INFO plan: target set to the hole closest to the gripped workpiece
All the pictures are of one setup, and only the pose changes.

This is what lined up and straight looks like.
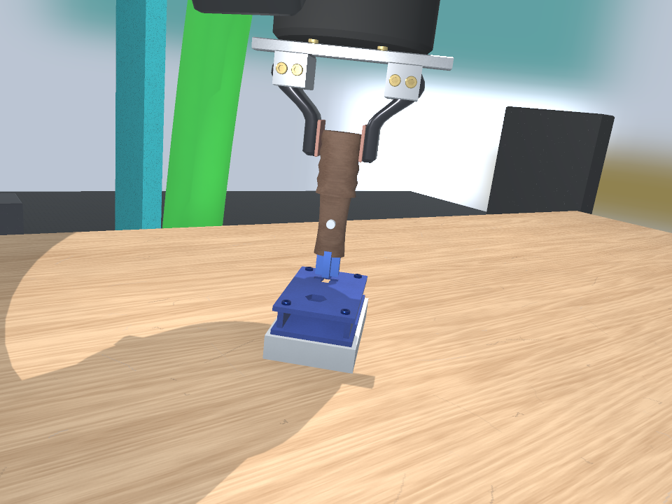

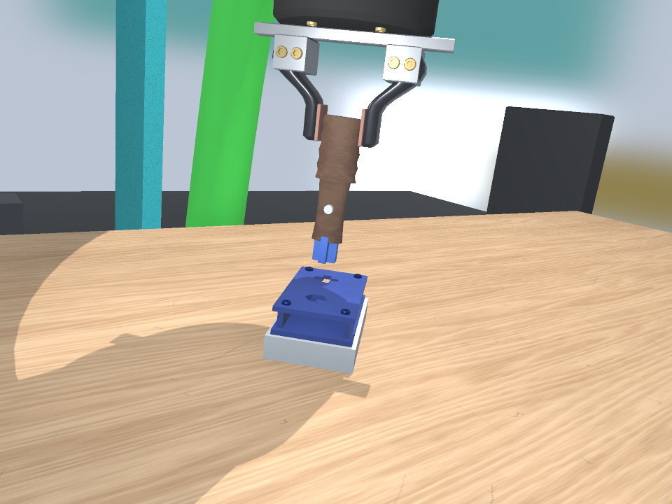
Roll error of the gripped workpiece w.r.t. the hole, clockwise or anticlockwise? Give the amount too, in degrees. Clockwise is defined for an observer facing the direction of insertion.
clockwise, 5°
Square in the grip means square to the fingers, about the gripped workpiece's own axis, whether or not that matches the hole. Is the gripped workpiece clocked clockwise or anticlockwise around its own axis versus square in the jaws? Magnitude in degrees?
0°
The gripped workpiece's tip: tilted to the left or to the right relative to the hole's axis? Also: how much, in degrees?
left, 2°
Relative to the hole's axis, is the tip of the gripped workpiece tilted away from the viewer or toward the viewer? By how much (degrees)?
0°
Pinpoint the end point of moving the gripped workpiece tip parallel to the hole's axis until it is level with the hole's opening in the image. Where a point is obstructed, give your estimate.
(322, 277)
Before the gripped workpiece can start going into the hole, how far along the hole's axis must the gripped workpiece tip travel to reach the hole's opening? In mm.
10.4 mm

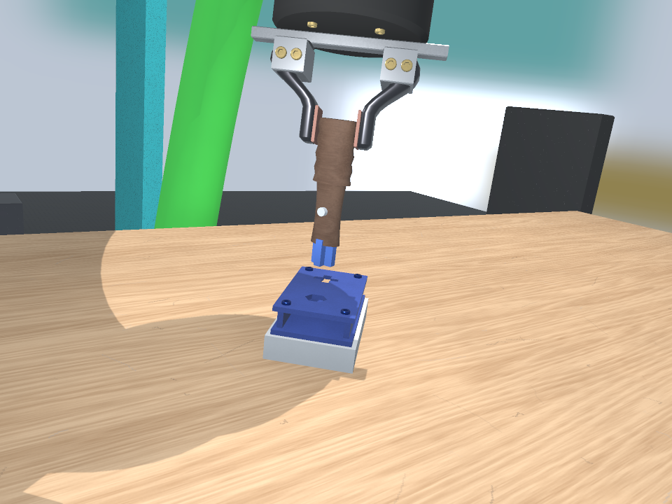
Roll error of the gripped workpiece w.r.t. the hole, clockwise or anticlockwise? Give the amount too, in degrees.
clockwise, 23°
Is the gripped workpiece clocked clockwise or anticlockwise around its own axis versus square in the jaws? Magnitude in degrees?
clockwise, 23°
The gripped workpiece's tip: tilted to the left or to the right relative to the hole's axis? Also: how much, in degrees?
0°
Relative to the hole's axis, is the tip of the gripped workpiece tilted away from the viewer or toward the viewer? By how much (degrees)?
0°
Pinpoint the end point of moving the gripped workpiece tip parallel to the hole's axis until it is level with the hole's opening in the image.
(321, 278)
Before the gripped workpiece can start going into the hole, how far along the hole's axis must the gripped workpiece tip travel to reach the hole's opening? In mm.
8.8 mm

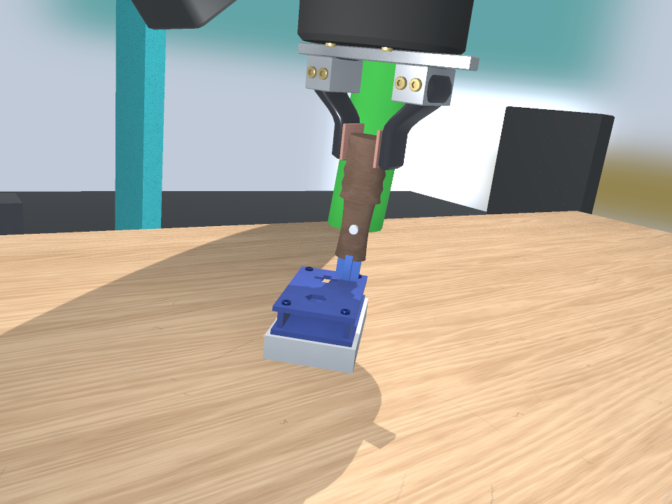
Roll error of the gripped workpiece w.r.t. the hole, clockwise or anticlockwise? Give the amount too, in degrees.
clockwise, 1°
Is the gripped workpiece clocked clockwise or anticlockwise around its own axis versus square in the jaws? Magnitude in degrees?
anticlockwise, 31°
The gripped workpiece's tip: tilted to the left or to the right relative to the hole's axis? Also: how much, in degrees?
left, 2°
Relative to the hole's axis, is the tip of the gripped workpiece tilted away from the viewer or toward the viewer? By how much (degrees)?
away, 8°
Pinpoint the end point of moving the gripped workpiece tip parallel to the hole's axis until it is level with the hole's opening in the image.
(346, 280)
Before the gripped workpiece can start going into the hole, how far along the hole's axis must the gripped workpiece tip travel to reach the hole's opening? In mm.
2.9 mm

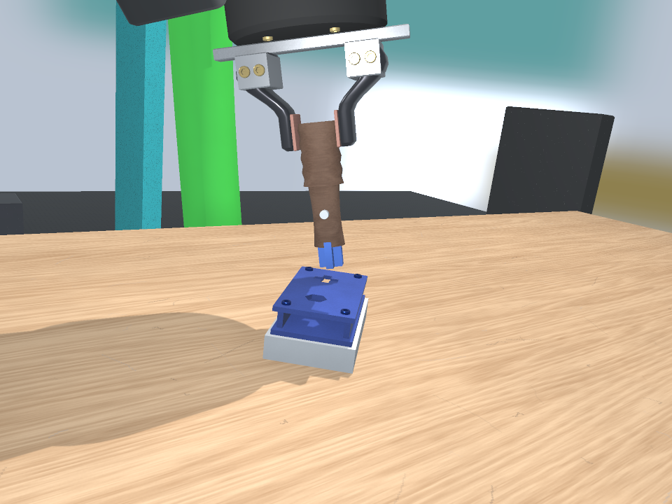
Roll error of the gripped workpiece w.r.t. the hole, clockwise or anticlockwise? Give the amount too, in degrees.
clockwise, 1°
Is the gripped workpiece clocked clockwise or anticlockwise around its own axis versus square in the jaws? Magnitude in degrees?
anticlockwise, 1°
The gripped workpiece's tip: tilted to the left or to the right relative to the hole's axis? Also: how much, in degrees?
right, 12°
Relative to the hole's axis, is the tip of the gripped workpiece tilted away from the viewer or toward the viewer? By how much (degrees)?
toward, 2°
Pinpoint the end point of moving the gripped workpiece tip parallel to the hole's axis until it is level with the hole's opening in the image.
(330, 278)
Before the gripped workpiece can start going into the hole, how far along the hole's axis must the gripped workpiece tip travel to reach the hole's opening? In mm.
7.8 mm

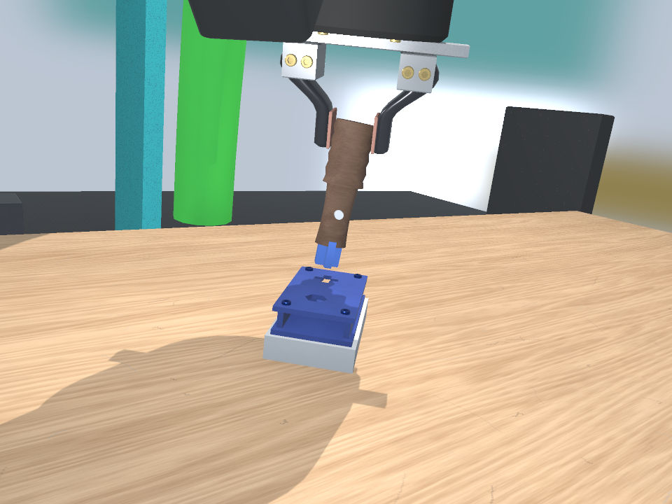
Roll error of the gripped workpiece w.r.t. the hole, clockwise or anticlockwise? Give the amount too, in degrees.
anticlockwise, 16°
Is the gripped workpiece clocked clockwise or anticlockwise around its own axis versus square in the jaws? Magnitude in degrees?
anticlockwise, 16°
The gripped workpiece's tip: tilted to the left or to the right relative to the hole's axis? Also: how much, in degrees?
left, 5°
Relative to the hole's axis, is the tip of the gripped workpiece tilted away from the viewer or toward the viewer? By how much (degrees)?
away, 1°
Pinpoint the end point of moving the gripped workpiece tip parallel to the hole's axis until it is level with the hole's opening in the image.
(324, 279)
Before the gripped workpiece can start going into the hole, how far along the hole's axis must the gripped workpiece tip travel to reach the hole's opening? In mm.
8.9 mm

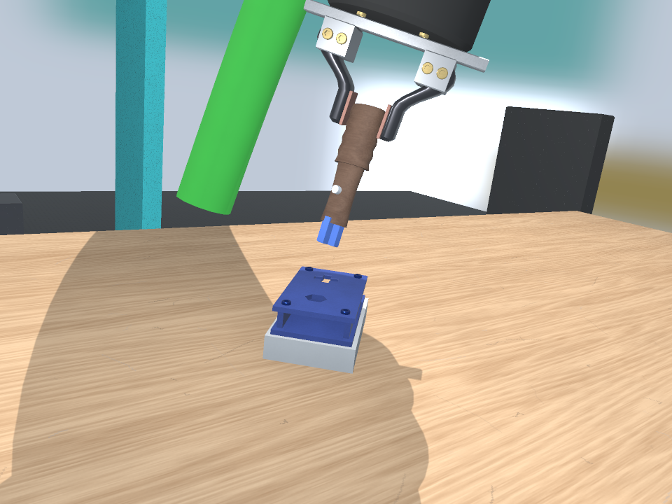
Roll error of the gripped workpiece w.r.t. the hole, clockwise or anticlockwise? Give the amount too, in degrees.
clockwise, 33°
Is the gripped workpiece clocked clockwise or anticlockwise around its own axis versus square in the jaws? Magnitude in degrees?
clockwise, 29°
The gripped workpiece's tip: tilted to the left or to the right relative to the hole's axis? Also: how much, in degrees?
left, 11°
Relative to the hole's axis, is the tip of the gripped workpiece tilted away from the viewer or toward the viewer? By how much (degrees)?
toward, 11°
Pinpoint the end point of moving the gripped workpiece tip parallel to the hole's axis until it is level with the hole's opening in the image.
(323, 275)
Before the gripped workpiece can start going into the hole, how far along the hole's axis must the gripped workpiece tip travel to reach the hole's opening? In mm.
19.3 mm
